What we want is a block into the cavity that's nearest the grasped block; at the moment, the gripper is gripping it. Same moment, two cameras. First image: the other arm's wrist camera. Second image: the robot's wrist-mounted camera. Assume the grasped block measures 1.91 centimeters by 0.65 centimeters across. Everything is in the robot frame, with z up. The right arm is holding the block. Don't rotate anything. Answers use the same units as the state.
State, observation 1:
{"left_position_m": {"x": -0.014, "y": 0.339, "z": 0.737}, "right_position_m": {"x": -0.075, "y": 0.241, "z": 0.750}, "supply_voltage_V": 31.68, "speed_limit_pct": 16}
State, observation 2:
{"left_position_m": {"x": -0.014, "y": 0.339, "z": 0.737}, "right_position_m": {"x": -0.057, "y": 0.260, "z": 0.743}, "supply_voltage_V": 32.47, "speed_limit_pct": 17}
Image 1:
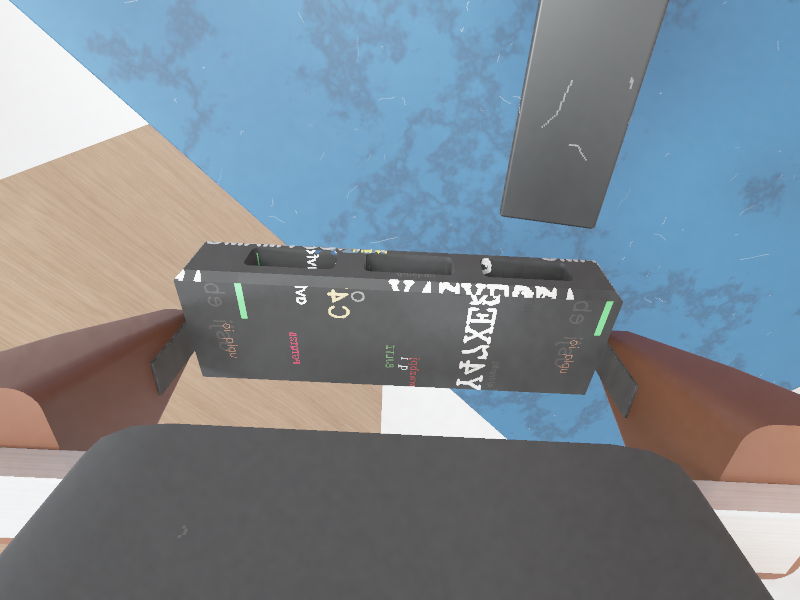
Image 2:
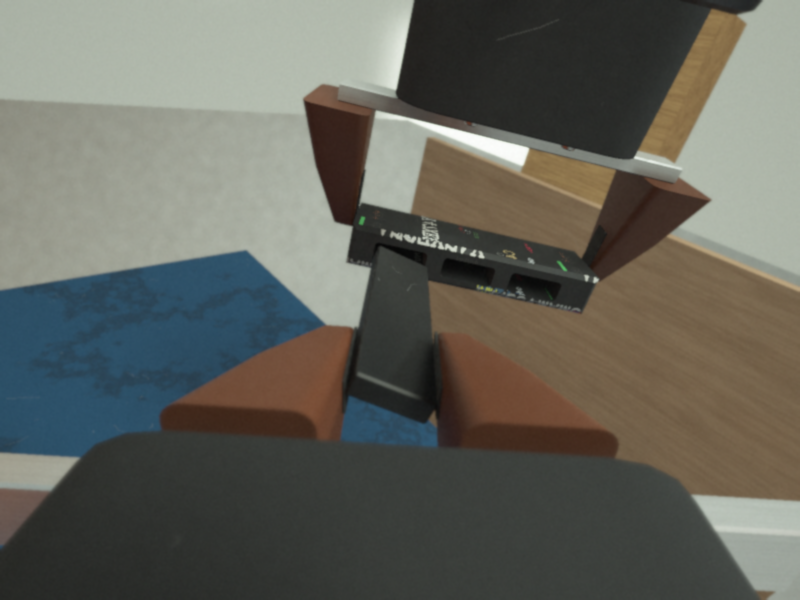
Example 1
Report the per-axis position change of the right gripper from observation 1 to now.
{"x": 0.018, "y": 0.019, "z": -0.007}

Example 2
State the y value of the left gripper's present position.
0.339 m
